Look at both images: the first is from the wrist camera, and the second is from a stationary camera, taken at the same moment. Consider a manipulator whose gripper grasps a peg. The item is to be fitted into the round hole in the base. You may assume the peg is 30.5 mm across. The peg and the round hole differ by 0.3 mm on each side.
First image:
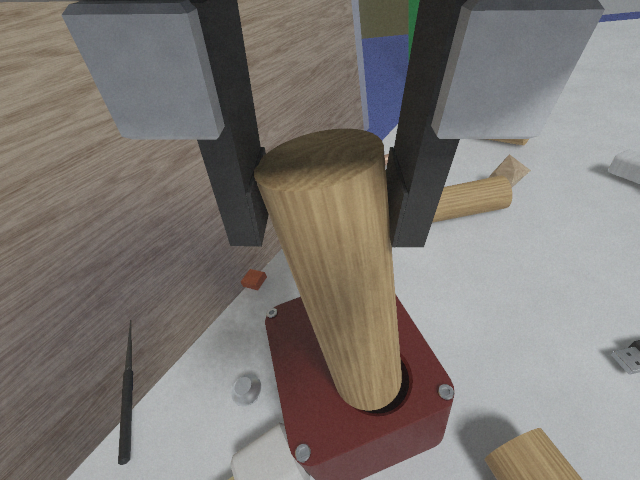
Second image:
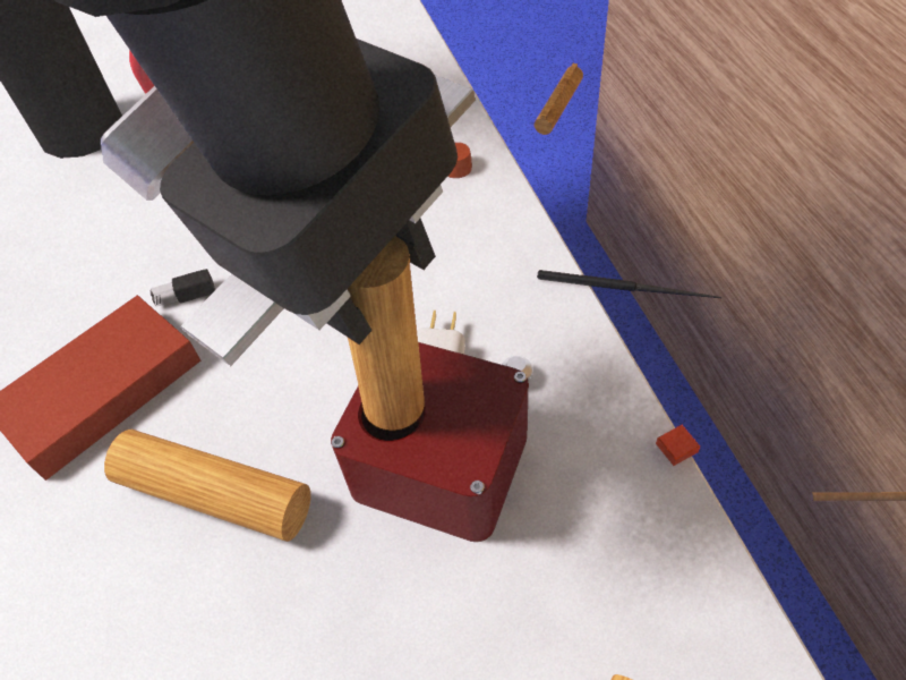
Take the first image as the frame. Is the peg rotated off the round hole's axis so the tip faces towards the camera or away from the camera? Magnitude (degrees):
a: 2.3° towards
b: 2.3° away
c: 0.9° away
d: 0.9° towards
a
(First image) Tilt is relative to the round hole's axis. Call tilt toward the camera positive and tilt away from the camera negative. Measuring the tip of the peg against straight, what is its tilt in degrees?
+2.3°
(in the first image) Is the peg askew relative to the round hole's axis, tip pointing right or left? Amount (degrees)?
Right, 0.7°
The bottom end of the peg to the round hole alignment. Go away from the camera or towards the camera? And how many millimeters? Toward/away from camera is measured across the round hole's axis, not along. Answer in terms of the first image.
0 mm
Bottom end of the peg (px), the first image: (367, 374)
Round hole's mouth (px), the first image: (374, 375)
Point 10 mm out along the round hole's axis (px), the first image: (372, 366)
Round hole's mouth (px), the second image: (391, 412)
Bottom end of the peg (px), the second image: (393, 403)
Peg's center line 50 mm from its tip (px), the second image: (384, 344)
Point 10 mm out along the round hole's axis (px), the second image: (389, 401)
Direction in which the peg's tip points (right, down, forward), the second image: [0.02, 0.59, 0.81]
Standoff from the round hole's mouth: 4 mm
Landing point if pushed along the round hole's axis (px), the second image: (394, 407)
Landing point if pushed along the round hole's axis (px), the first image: (367, 377)
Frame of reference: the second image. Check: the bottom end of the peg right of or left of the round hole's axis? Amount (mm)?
Right, 2 mm
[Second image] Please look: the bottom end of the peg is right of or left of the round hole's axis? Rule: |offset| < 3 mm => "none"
none
